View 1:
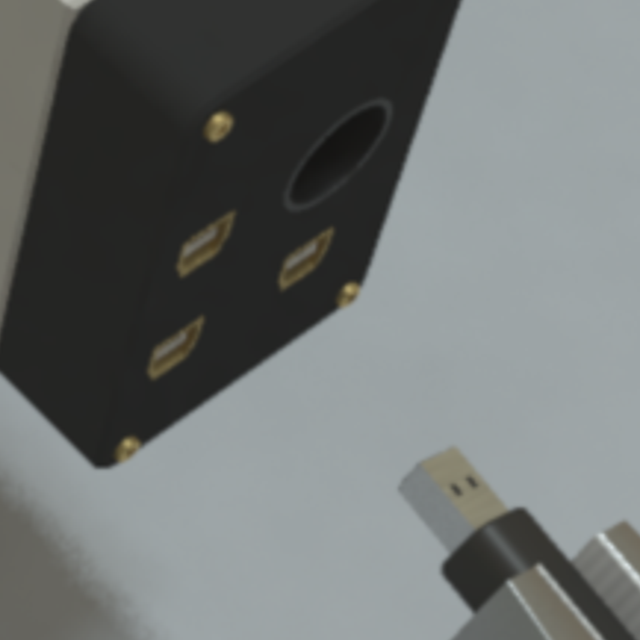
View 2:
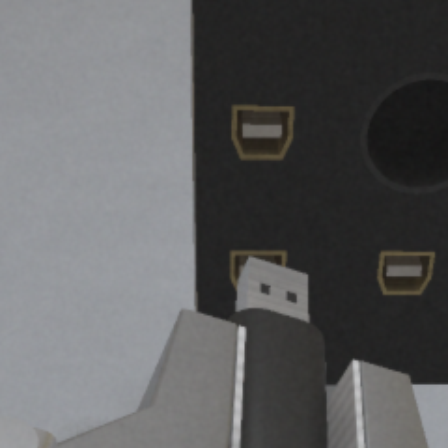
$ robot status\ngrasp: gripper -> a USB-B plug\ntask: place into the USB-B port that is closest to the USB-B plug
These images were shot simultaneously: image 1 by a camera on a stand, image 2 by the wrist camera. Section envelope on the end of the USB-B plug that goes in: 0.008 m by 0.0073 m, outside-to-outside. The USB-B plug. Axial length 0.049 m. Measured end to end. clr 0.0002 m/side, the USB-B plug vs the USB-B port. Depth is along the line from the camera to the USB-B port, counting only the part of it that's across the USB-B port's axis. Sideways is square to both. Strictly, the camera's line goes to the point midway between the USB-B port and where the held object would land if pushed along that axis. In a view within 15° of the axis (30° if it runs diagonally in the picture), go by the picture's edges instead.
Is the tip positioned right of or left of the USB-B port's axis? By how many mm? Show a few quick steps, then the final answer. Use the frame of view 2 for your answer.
Tip at (268, 284), USB-B port at (262, 133)
Gap along the axis ≈ 44.4 mm
Pushed straight in, it lands at (253, 136)
Its miss has a component of 8.8 px left
Scale that way ≈ 6.09 px/mm
Offset = 8.8 / 6.09 = 1.4 mm
So: left, 1.4 mm

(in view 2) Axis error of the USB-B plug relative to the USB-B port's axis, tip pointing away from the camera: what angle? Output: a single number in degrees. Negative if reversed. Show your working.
If it were straight, the USB-B plug would be seen about 33° from end-on
It's seen about 40° from end-on
Its back end leans 40 - 33 = 7° away from the camera, so its tip points towards the camera
So: -7

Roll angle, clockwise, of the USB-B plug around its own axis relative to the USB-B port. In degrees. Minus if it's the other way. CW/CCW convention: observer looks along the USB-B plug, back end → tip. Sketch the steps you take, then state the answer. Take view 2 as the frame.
Across its tip, its midline runs from (239, 275) to (297, 293)
Matched to the USB-B port, that would run from (237, 283) to (299, 285)
So it's rolled about 19° clockwise
So: +19

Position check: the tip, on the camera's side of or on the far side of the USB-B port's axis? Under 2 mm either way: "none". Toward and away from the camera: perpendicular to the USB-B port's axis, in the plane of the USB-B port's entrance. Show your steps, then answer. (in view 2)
View 2: tip at (268, 284), USB-B port at (262, 133)
View 1: tip at (422, 468), USB-B port at (203, 246)
Let g be the gap along the axis, d the offset away from view 2's camera, and s the offset to the right in view 2
s ≈ -1.4 mm
In view 2 it looks 19.0 mm out along the axis: 0.42 g + 0.91 d + 0.01 s = 19.0
In view 1 it looks 41.9 mm out along the axis: 0.95 g + 0.3 d + 0.13 s = 41.9
Solving: g = 44.1 mm, d = 0.5 mm
So: none
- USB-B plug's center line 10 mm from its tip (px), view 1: (470, 525)
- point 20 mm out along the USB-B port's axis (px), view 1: (303, 341)
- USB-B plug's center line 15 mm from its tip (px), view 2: (266, 365)
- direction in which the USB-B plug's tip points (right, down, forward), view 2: [0.00, -0.72, 0.69]
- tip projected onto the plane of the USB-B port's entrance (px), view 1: (196, 253)

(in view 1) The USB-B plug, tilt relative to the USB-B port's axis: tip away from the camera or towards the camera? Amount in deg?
towards, 4°

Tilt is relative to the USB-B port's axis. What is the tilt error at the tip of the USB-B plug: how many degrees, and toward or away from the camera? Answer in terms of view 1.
4° toward the camera
